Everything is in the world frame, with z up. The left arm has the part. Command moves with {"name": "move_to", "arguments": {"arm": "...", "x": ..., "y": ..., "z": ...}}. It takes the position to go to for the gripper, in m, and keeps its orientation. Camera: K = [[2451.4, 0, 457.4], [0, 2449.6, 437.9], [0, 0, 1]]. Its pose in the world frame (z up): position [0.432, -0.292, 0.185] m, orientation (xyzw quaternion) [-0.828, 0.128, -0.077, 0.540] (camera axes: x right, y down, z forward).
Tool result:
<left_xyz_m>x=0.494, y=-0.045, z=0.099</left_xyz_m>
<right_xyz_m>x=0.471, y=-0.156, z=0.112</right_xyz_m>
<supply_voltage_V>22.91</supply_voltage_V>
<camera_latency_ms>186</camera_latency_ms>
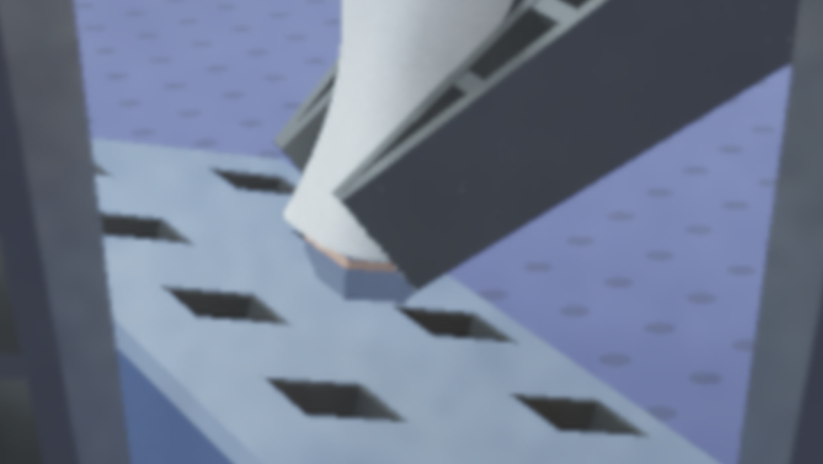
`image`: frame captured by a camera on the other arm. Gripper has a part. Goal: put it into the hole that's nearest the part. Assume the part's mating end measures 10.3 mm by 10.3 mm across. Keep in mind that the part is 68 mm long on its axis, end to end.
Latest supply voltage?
22.91 V
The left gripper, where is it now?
x=0.494, y=-0.045, z=0.099
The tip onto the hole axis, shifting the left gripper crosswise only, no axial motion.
{"name": "move_to", "arguments": {"arm": "left", "x": 0.493, "y": -0.048, "z": 0.099}}
